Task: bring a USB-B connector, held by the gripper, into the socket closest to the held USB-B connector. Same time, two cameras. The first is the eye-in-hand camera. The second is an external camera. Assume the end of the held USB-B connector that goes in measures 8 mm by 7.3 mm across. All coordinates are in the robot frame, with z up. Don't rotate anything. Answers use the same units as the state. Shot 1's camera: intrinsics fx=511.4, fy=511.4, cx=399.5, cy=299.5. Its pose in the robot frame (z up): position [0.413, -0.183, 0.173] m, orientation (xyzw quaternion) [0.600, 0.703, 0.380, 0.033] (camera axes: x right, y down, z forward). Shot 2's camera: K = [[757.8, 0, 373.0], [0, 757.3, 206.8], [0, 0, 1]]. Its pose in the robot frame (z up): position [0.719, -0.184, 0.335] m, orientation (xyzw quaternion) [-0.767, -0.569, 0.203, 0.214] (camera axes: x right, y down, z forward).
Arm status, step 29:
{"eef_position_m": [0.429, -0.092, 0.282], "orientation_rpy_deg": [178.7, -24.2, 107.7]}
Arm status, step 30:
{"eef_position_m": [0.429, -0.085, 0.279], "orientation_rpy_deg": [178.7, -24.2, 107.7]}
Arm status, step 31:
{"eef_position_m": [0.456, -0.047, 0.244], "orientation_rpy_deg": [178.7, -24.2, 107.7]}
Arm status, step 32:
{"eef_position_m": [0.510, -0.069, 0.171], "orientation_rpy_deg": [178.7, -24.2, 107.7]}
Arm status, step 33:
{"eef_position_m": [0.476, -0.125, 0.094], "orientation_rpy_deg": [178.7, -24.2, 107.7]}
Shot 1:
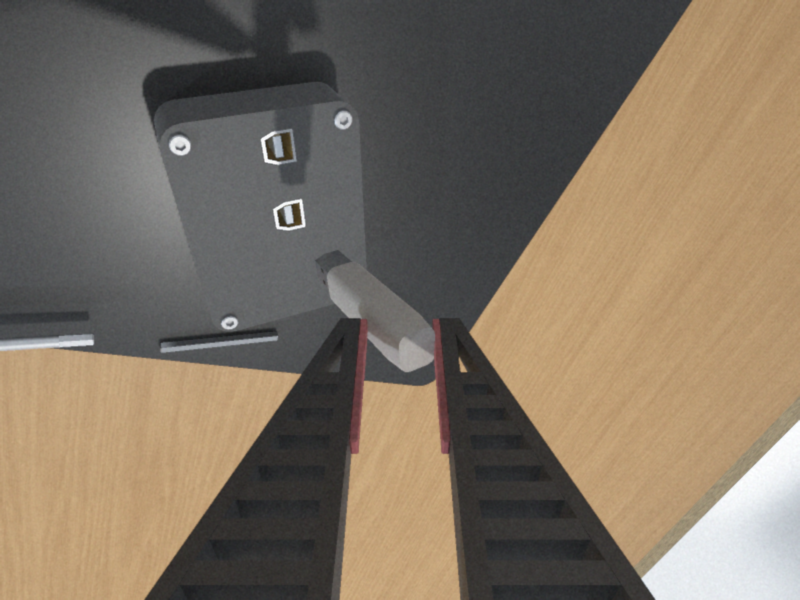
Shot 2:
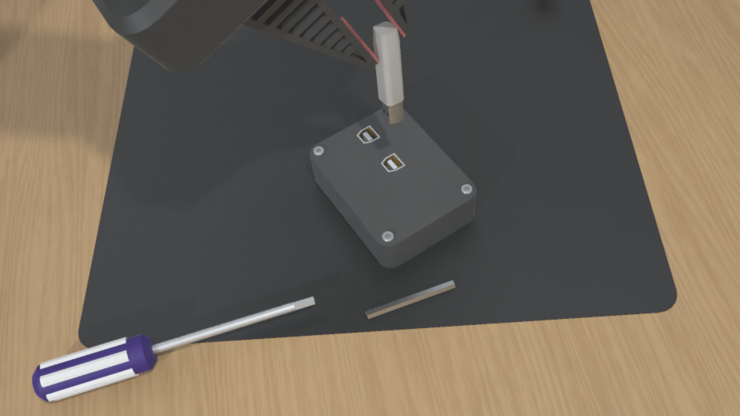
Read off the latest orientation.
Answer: [178.7, -24.2, 107.7]
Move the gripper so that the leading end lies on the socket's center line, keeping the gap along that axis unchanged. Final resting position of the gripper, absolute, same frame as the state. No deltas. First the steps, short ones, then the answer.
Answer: Now at [0.476, -0.125, 0.094]
Move by [0.001, -0.002, 0.000]
x: 0.476 + 0.001 = 0.477
y: -0.125 - 0.002 = -0.127
z: 0.094 + 0.000 = 0.094
So: [0.477, -0.127, 0.094]
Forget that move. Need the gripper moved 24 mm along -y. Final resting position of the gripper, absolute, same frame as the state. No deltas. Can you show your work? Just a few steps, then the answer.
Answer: Now at [0.476, -0.125, 0.094]
Move by [0.000, -0.024, 0.000]
x: 0.476 + 0.000 = 0.476
y: -0.125 - 0.024 = -0.149
z: 0.094 + 0.000 = 0.094
So: [0.476, -0.149, 0.094]
